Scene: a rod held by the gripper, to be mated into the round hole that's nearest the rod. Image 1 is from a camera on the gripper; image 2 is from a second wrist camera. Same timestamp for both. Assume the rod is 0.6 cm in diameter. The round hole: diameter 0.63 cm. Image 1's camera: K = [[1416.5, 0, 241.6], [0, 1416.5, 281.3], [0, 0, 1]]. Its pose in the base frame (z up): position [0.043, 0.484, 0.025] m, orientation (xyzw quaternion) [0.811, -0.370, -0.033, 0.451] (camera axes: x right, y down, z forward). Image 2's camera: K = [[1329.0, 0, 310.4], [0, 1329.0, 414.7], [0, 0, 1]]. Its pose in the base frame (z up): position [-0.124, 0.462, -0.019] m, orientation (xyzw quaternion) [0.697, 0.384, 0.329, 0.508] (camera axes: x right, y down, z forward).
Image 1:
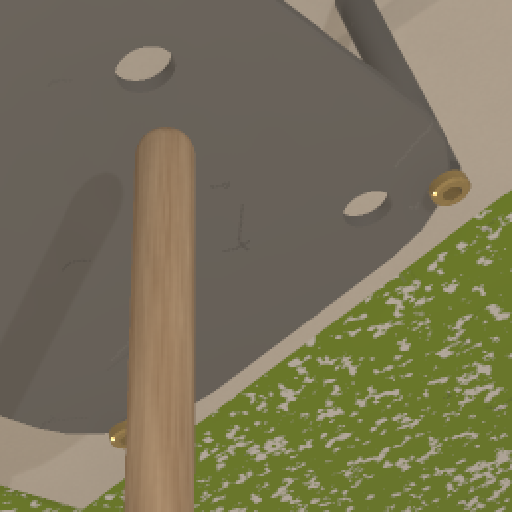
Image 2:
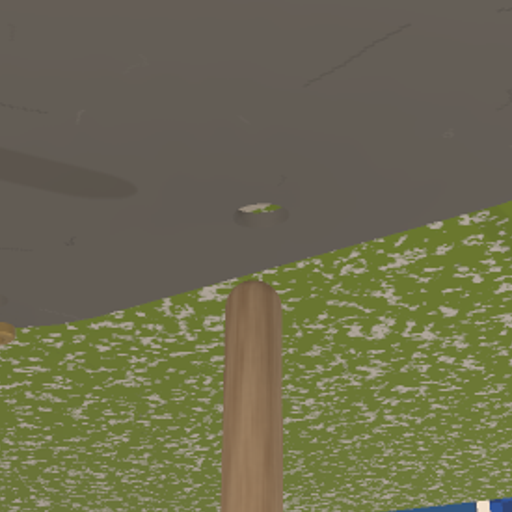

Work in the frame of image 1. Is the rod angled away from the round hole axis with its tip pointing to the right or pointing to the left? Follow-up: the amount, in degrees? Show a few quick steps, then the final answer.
Tip at (165, 133)
30 mm back along its center line: (161, 404)
If it were straight, that would be at (251, 374)
The difference has a component of 96.5 px to the left
At about 11.45 px/mm, that's 96.5 / 11.45 = 8.4 mm
Its tail end leans asin(8.4 / 30) = 16° that way, so its tip points to the right
=> right, 16°

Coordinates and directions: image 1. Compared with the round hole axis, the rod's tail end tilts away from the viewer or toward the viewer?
away

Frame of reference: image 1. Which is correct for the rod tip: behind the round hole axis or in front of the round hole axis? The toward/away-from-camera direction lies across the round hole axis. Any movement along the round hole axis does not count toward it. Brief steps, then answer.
Image 1: tip at (165, 133), round hole at (145, 69)
Image 2: tip at (253, 286), round hole at (260, 216)
Let g be the gap along the axis, d the offset away from image 1's camera, and s the offset to the right in image 1
s ≈ -0.2 mm
In image 1 it looks 6.6 mm out along the axis: 0.7 g + 0.71 d = 6.6
In image 2 it looks -1.2 mm across the axis (right is positive): -1.0 d = -1.2
Solving: g = 8.2 mm, d = 1.2 mm
=> behind
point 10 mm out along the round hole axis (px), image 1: (170, 138)
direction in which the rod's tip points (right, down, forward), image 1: [-0.01, -0.85, 0.53]
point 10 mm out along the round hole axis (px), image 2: (266, 302)
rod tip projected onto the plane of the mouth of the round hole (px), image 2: (249, 215)
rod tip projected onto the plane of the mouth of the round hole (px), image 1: (145, 78)

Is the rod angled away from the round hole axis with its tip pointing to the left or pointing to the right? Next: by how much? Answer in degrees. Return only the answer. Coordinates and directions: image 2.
right, 3°

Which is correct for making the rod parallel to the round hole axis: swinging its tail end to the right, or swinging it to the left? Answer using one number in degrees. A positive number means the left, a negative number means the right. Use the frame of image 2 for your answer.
-3
